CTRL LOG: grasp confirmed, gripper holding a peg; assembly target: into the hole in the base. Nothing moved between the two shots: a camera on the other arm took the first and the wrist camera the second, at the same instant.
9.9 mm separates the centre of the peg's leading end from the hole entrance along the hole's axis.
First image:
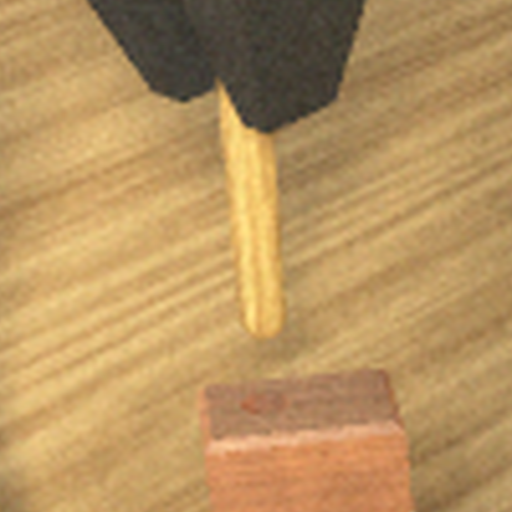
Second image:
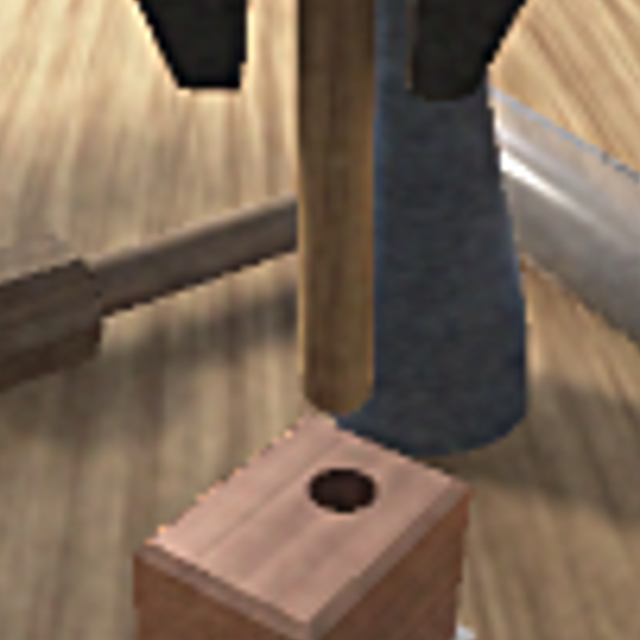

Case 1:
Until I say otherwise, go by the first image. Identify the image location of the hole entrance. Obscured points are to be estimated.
(264, 403)
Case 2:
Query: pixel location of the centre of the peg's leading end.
(264, 336)
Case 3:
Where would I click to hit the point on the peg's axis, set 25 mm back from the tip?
(249, 153)
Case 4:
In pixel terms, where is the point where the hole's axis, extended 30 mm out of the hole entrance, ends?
(239, 188)
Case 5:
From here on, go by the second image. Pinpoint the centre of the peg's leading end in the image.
(336, 408)
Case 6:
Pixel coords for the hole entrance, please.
(342, 489)
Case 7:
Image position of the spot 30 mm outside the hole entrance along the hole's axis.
(356, 209)
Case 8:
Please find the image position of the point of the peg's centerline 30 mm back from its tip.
(335, 104)
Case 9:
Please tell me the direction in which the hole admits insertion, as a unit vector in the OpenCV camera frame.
[-0.04, 0.94, 0.34]
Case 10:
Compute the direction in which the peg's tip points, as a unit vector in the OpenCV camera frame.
[0.00, 0.94, 0.35]
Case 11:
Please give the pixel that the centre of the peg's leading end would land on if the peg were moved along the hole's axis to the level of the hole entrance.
(332, 492)
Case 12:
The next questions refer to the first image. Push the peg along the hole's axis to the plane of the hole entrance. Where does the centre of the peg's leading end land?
(272, 404)
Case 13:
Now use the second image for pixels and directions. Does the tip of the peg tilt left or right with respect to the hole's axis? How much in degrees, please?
right, 2°
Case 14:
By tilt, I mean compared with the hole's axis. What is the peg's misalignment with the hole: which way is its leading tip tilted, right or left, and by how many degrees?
Right, 2 degrees
